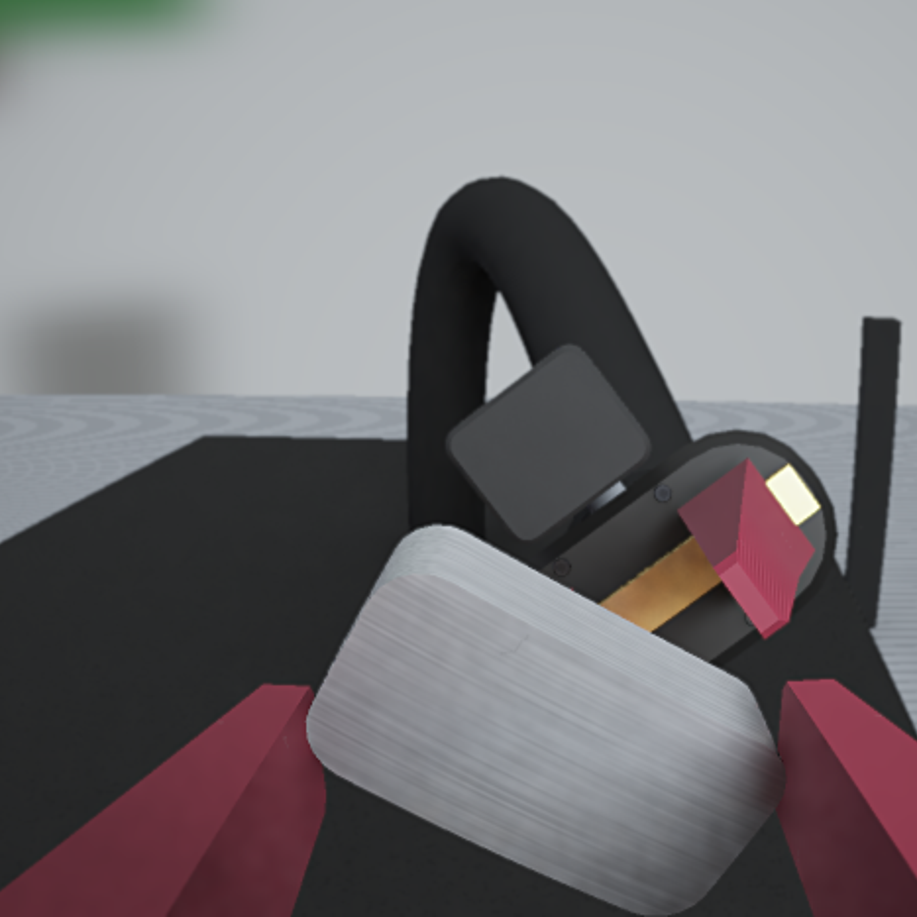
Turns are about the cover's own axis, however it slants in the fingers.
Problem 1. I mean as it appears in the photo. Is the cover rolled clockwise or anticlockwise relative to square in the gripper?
clockwise
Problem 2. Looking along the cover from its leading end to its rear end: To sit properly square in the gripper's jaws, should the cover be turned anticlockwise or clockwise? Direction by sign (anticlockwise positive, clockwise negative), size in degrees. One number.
-31
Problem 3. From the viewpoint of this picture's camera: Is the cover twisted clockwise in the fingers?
yes
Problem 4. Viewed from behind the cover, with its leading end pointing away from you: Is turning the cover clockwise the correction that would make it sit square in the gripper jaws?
no
